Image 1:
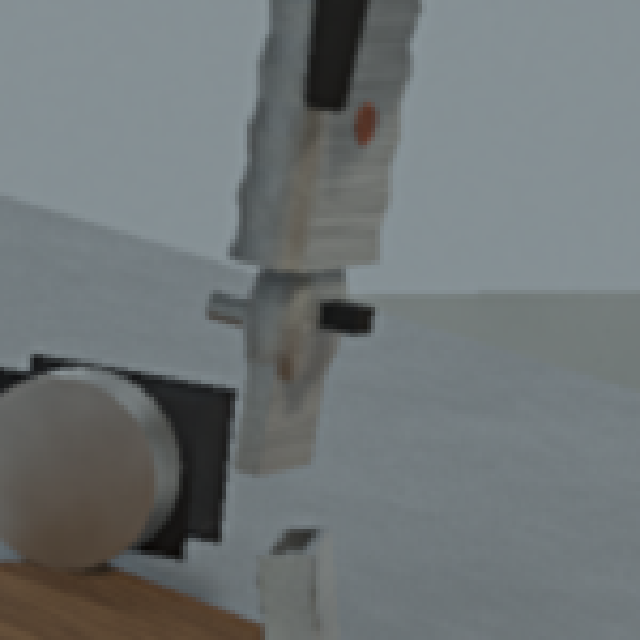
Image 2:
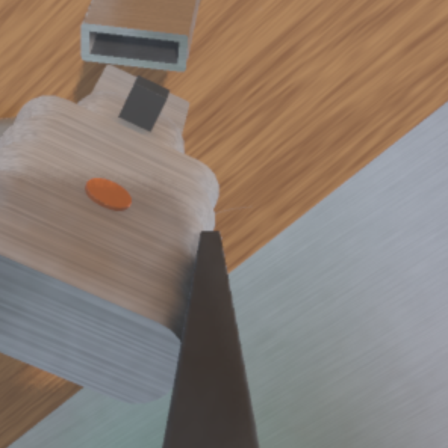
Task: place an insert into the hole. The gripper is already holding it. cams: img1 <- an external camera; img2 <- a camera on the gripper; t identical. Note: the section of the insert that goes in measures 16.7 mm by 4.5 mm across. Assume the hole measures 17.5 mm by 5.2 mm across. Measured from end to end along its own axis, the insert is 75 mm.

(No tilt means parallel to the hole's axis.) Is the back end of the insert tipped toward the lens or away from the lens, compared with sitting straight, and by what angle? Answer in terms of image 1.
Toward the lens, 2°
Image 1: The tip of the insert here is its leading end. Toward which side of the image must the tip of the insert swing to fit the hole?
Right
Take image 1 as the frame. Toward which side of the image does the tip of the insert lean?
Left
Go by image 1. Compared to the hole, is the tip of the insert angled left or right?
Left.
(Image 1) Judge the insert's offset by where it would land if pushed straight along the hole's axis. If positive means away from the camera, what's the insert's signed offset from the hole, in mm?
-3.5 mm
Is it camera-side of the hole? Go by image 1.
Yes.
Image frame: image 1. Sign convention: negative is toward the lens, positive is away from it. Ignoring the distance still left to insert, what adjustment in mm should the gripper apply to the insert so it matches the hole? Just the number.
3.5
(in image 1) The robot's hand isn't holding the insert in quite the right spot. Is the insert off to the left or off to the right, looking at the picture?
It's off to the left.
